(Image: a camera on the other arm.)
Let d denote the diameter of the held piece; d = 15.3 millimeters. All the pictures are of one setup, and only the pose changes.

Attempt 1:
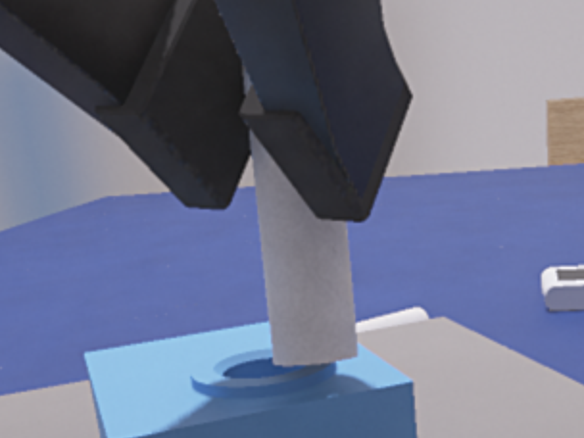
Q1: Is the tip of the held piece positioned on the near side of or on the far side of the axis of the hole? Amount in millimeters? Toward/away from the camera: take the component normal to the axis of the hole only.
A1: 10.3 mm to the near side
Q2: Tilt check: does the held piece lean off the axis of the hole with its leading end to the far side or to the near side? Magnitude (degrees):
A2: 11 deg to the near side
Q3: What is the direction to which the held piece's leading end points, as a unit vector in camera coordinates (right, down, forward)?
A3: [0.09, 0.99, 0.13]
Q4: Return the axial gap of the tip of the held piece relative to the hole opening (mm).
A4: 2.6

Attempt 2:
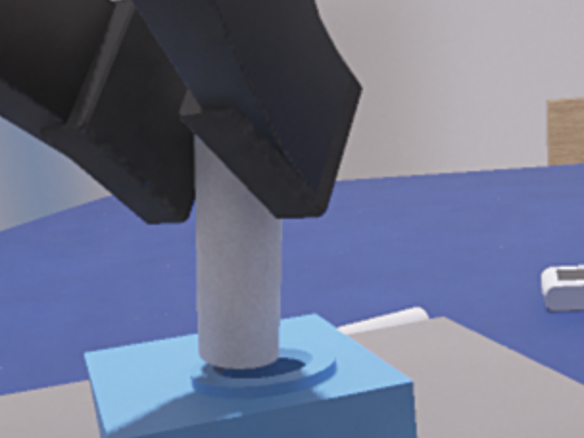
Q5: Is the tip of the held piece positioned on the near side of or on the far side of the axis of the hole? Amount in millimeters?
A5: 1.9 mm to the far side
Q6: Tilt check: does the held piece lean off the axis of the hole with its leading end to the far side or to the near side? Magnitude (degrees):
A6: 6 deg to the far side
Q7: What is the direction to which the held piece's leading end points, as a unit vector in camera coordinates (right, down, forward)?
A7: [-0.06, 0.92, 0.40]
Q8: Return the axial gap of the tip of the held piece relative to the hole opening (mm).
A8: 1.9

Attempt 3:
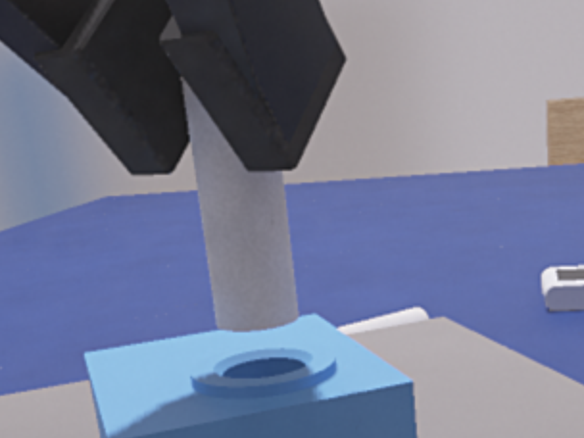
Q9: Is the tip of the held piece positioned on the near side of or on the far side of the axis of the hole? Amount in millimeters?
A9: 0.0 mm
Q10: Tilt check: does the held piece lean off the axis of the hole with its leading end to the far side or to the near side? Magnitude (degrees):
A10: 0 deg
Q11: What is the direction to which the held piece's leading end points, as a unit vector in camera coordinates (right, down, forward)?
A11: [0.08, 0.94, 0.32]
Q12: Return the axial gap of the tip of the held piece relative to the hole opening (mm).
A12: 8.2

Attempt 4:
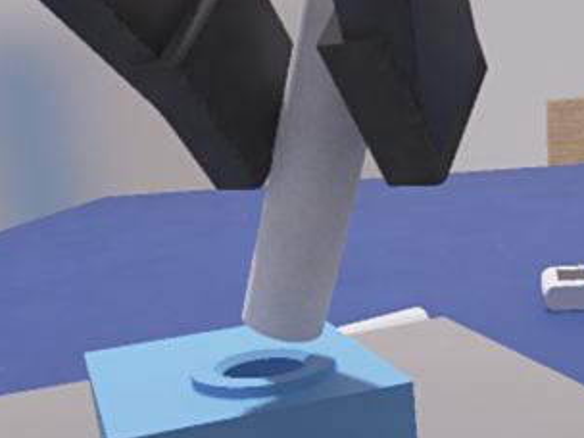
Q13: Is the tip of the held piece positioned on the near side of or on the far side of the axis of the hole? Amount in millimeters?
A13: 0.7 mm to the near side
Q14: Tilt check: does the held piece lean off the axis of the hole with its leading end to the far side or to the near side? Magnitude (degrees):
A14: 14 deg to the far side
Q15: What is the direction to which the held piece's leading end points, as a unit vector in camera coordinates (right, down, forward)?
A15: [-0.24, 0.85, 0.48]
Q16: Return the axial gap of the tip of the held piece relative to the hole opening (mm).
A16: 7.5

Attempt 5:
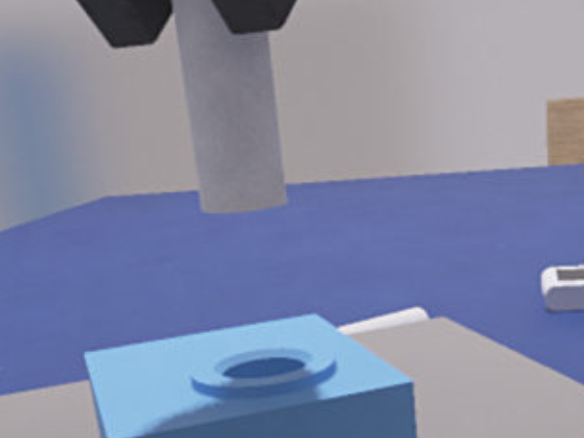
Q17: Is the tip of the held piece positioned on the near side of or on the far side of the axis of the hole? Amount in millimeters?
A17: 0.3 mm to the far side
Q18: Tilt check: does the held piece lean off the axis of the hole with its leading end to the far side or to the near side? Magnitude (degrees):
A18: 0 deg
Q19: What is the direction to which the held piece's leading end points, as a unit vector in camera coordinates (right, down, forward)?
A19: [0.08, 0.94, 0.32]
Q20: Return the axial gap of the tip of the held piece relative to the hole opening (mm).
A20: 29.5

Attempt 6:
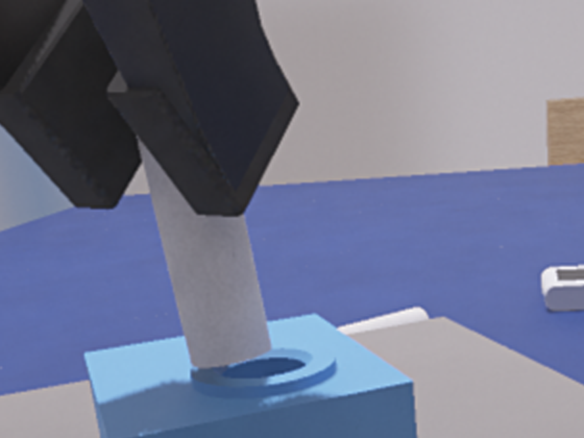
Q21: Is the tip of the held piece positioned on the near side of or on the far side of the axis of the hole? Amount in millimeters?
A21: 1.4 mm to the near side
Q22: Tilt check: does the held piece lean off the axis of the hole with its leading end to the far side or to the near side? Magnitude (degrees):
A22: 4 deg to the near side
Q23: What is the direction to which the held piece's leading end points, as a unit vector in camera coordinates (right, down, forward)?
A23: [0.17, 0.95, 0.26]
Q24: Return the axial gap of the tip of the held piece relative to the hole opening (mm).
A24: 2.6
